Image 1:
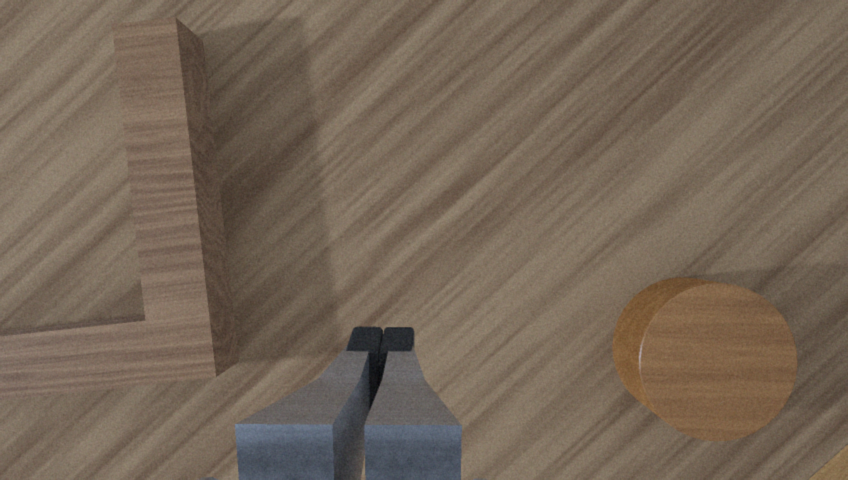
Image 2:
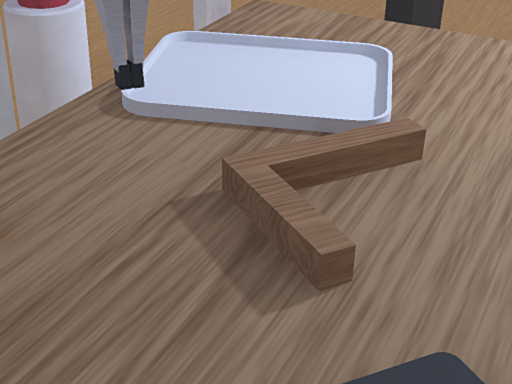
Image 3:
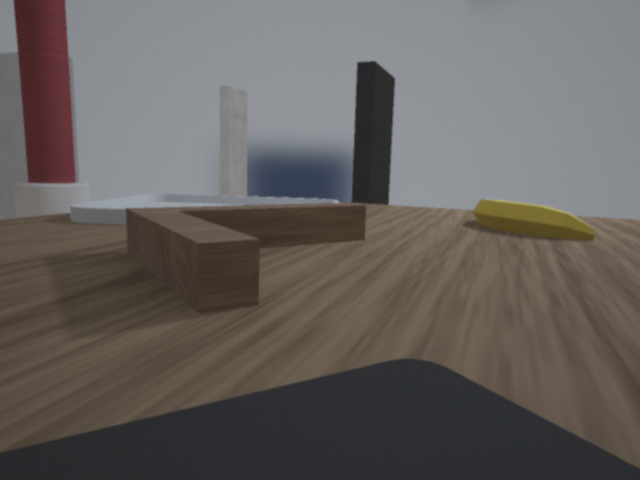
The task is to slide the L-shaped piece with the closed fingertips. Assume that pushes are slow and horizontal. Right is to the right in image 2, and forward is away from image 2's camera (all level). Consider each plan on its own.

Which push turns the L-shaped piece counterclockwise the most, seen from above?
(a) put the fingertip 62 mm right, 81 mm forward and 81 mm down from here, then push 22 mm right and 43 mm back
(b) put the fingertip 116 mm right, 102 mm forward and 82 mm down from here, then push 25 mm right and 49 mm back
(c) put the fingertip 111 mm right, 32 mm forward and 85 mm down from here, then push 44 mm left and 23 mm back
(a)

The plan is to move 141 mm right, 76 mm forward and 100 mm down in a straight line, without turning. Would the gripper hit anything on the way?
Yes

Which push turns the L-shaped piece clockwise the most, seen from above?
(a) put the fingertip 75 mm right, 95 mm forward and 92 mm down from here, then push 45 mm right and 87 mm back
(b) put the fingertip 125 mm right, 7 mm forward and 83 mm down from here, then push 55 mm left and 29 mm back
(b)

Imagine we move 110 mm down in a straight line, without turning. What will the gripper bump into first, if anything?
The table
